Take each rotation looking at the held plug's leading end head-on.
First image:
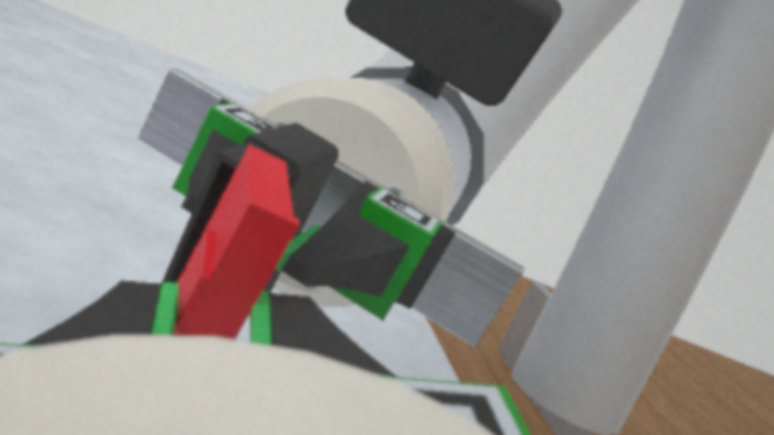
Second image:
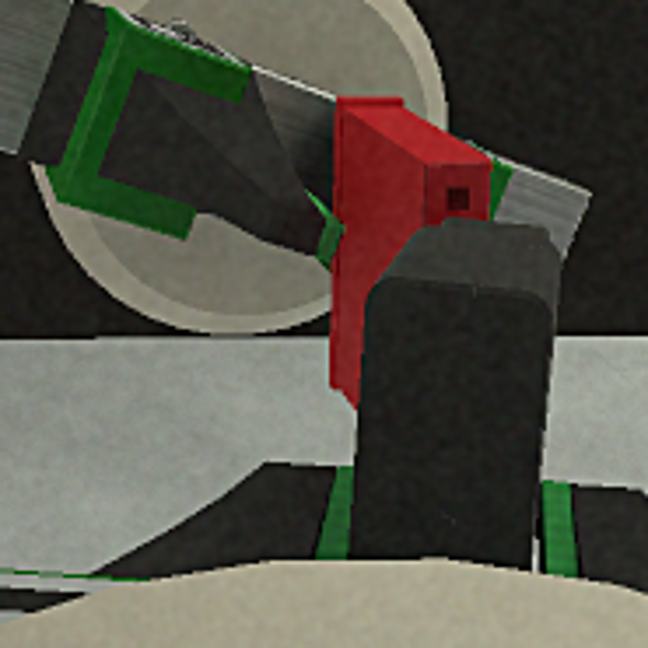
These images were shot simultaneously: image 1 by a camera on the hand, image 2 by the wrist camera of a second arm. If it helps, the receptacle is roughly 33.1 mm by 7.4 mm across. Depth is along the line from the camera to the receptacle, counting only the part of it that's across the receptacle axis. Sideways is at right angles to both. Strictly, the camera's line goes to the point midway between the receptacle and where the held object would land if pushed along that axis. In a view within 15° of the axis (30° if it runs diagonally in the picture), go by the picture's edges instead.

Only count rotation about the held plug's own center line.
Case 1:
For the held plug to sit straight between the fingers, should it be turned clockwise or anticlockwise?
Clockwise

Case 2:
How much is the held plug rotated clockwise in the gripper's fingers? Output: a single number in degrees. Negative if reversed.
-21
